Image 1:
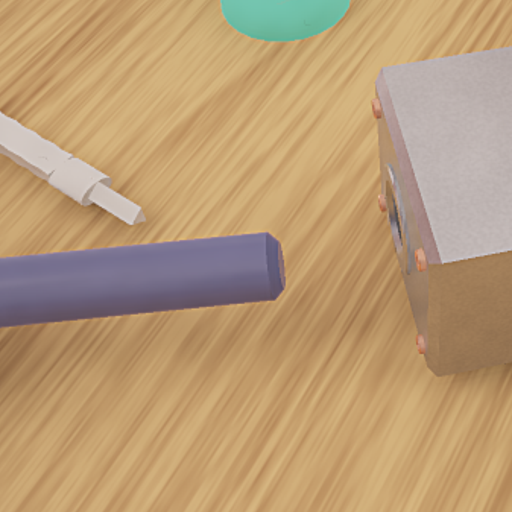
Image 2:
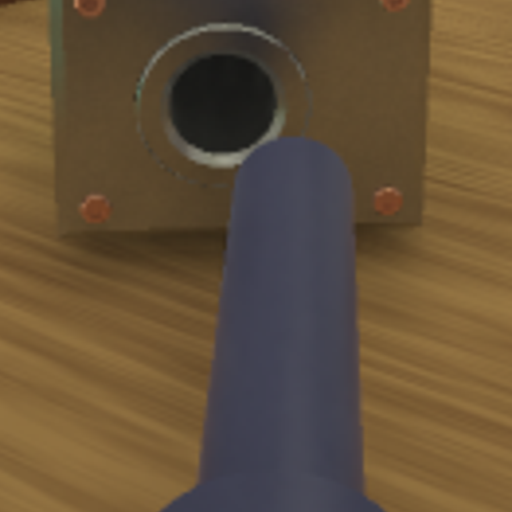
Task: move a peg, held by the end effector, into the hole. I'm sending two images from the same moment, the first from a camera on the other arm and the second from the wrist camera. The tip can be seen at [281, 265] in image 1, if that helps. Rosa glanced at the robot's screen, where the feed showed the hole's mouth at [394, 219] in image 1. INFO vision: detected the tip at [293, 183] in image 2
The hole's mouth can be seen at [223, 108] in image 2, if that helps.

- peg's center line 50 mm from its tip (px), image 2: [282, 450]
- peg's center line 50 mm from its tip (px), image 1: [27, 290]
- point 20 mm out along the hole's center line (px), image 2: [232, 174]
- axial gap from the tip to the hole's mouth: 24 mm
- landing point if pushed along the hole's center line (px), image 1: [401, 242]
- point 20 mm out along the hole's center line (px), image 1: [298, 237]
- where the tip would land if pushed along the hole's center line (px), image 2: [275, 101]
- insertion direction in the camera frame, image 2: [-0.07, -0.29, 0.95]
